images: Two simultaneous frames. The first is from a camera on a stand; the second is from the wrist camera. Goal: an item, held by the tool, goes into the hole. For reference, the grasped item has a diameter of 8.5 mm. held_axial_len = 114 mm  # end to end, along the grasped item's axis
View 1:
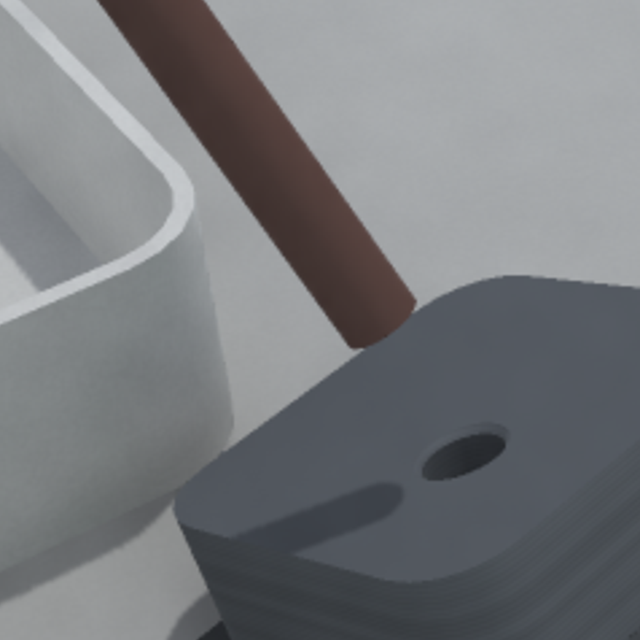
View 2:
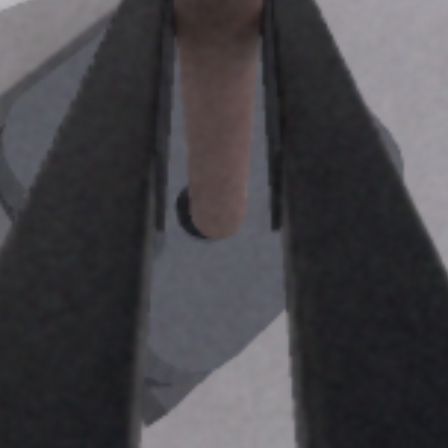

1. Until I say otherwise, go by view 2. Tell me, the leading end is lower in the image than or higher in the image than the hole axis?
lower
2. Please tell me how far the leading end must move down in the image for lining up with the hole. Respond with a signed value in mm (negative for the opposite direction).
-4.5
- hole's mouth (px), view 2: (204, 208)
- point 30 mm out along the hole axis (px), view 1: (362, 206)
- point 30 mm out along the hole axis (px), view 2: (247, 165)
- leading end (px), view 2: (218, 210)
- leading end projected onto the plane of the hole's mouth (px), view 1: (444, 476)
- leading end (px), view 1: (381, 322)
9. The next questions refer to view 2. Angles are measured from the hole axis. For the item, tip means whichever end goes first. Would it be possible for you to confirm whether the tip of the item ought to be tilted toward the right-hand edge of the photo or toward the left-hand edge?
It ought to be tilted toward the left-hand edge.
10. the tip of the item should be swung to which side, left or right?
left
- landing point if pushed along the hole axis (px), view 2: (192, 235)
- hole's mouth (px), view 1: (460, 451)
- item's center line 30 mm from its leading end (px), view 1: (216, 91)
